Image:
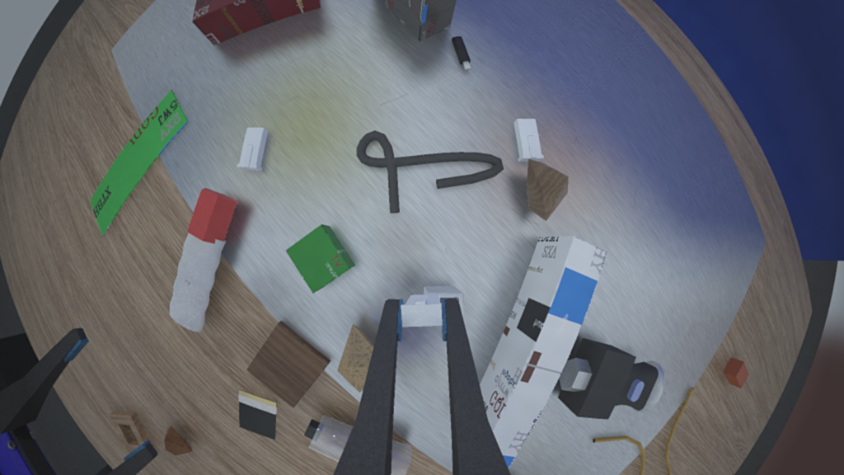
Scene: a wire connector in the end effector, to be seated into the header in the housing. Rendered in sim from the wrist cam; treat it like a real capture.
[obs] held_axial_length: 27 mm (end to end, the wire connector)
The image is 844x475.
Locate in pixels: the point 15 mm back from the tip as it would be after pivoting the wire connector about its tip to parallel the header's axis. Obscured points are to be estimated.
(427, 309)

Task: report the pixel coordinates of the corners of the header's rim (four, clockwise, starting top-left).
(432, 297), (458, 297), (458, 312), (432, 313)

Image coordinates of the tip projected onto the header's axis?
(451, 314)

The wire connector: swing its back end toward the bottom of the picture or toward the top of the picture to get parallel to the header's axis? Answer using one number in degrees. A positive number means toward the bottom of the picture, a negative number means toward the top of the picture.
1

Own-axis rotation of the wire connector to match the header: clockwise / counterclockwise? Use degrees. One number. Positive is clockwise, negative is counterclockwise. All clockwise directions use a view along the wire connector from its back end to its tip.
3

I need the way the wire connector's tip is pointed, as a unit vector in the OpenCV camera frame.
[0.06, 0.03, 1.00]

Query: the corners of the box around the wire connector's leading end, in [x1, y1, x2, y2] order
[410, 293, 440, 311]

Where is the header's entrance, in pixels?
(445, 305)

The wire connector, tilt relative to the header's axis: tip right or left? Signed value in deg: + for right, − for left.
7

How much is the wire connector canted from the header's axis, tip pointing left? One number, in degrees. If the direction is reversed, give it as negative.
-7

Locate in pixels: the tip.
(425, 302)

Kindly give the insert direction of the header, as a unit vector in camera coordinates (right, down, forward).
[-0.06, 0.02, 1.00]

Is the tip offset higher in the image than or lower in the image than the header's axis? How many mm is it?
6 mm higher
